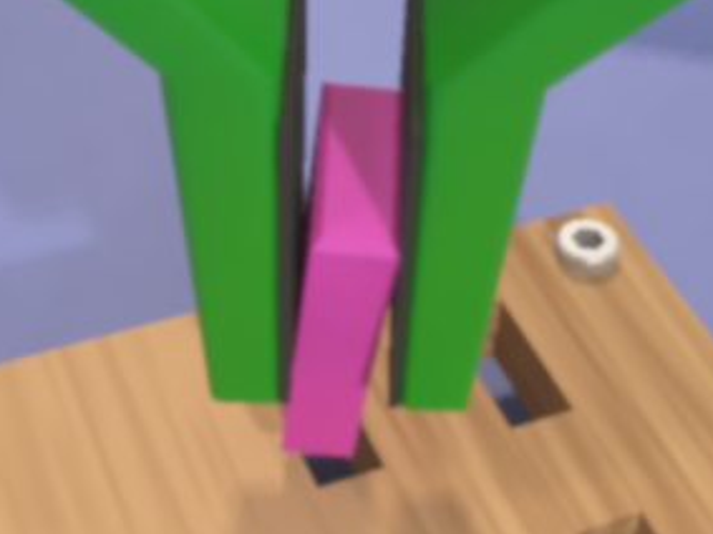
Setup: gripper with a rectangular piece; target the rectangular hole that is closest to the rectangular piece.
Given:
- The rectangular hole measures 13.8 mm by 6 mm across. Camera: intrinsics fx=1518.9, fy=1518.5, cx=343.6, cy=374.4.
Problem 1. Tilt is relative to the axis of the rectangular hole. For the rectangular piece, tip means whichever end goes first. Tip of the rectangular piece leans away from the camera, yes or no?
Yes
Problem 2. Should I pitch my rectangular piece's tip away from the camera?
No.
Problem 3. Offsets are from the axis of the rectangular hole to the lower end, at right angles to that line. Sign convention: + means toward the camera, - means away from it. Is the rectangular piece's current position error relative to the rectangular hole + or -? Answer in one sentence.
The error is -.
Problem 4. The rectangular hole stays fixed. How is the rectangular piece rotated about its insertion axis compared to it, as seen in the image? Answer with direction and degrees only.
clockwise 24 degrees
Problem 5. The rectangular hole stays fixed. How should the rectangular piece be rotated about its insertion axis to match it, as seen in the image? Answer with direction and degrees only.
counterclockwise 24 degrees
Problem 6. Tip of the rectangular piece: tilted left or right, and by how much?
Left by 4°
